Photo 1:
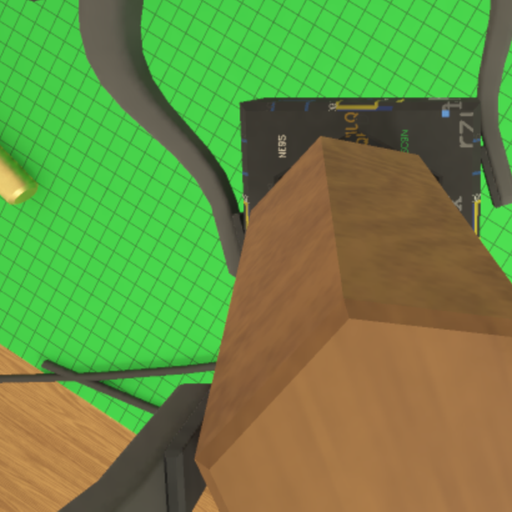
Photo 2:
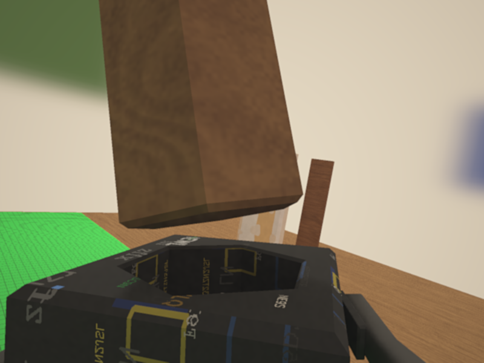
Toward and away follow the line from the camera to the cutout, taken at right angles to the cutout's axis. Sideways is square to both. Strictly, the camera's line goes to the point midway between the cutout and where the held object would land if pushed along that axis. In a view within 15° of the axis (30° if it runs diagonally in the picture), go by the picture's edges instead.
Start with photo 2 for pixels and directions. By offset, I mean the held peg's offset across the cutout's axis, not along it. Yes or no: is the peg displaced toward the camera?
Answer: Yes

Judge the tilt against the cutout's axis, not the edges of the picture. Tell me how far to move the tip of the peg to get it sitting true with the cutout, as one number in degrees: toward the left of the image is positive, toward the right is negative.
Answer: 10°

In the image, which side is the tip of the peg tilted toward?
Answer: Right

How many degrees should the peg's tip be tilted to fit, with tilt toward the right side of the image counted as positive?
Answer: -10°

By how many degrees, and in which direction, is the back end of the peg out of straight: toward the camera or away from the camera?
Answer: 10°, away from the camera

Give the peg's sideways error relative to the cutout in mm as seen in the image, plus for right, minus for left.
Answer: -0.7 mm

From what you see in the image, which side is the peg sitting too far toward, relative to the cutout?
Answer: The left

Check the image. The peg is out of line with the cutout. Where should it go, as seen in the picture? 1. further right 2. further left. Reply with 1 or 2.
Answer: 1
